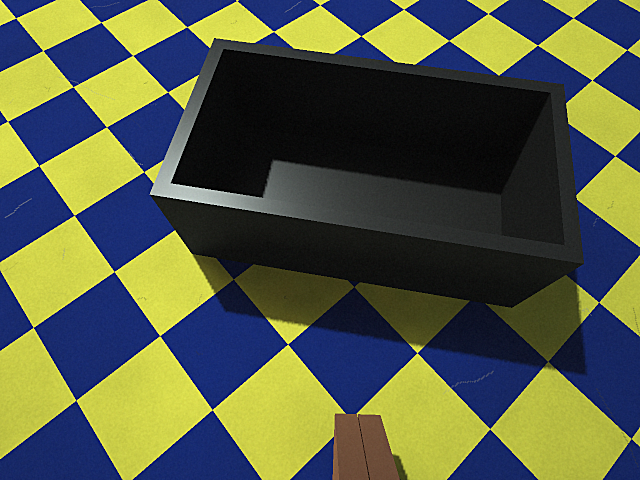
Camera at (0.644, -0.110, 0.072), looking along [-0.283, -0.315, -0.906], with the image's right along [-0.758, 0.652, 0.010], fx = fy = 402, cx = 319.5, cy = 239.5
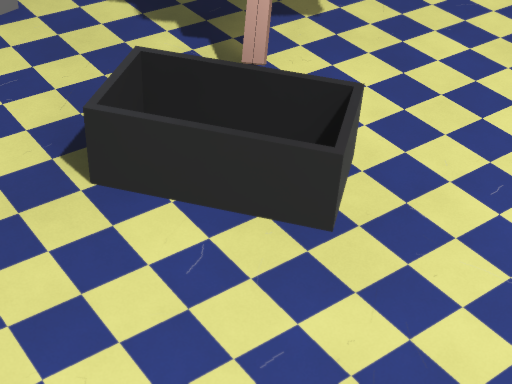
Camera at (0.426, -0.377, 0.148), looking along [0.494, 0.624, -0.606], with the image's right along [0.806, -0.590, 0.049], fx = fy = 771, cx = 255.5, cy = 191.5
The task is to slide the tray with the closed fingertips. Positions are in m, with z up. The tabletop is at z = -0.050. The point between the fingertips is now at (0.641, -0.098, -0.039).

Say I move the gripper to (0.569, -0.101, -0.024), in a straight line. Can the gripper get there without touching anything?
No

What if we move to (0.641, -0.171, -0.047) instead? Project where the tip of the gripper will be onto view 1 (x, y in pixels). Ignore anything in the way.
(198, 259)
